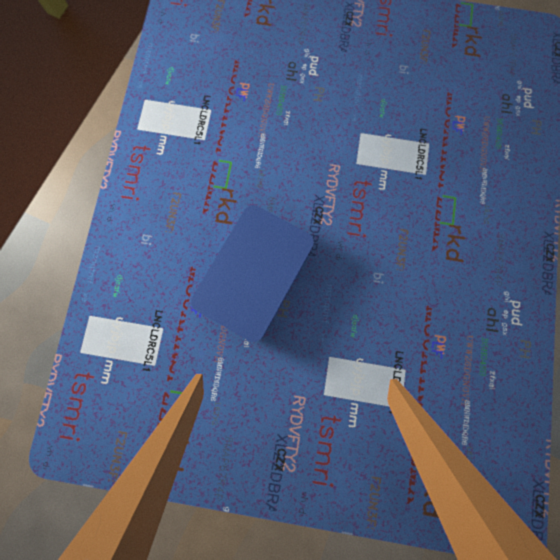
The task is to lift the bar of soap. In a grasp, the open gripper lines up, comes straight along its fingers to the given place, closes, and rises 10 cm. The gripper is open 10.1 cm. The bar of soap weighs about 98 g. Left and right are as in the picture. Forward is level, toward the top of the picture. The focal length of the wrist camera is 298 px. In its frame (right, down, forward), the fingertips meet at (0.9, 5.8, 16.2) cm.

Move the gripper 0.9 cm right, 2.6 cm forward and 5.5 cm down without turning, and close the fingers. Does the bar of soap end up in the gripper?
No.
